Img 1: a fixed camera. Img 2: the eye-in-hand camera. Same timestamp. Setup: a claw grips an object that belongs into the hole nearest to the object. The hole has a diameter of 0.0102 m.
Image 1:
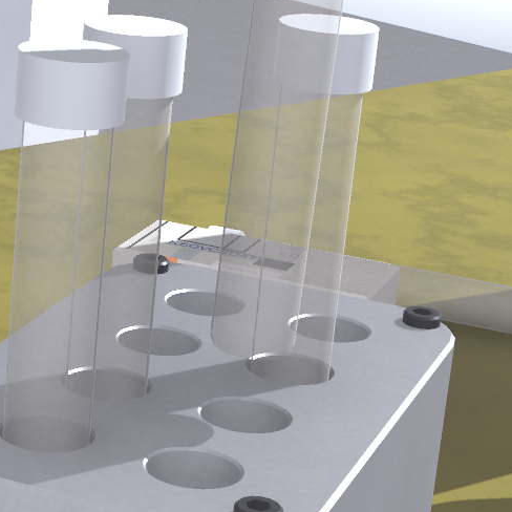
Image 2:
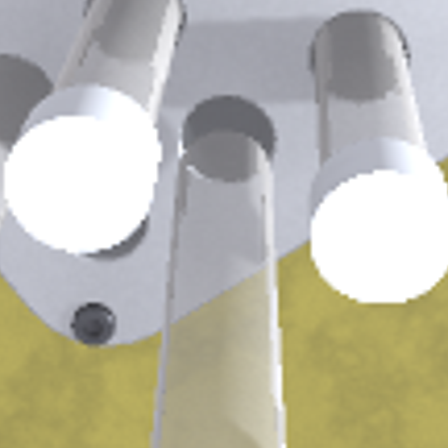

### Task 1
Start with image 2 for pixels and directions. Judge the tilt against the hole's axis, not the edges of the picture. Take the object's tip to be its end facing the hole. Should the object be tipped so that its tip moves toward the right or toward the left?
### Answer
Its tip should move toward the right.
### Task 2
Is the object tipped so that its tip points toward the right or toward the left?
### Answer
Its tip points toward the left.
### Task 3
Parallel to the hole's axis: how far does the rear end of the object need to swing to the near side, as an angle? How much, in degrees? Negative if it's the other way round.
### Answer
-0.3
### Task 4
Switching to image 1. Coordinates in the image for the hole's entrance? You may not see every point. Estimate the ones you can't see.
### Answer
[245, 414]
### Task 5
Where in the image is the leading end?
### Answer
[251, 346]
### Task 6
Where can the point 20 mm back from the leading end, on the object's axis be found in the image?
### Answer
[274, 174]
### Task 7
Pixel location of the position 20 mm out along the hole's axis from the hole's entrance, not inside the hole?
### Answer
[262, 246]
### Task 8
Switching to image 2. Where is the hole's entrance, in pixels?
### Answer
[227, 140]
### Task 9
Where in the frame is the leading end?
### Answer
[224, 169]
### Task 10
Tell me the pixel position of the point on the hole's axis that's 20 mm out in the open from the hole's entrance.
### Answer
[218, 222]
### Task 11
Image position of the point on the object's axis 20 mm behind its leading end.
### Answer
[222, 260]
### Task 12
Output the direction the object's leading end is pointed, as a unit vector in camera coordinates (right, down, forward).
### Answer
[-0.02, -0.33, 0.94]
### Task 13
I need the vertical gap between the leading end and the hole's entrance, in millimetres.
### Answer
8.2 mm
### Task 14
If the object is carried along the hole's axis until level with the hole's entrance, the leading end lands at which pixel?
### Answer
[227, 138]
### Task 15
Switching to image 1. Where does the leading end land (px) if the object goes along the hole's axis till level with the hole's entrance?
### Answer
[244, 413]
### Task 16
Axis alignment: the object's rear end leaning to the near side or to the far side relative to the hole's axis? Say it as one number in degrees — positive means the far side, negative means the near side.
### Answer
+1.3
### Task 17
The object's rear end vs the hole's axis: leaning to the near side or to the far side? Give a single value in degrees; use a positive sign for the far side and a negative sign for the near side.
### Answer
+1.3
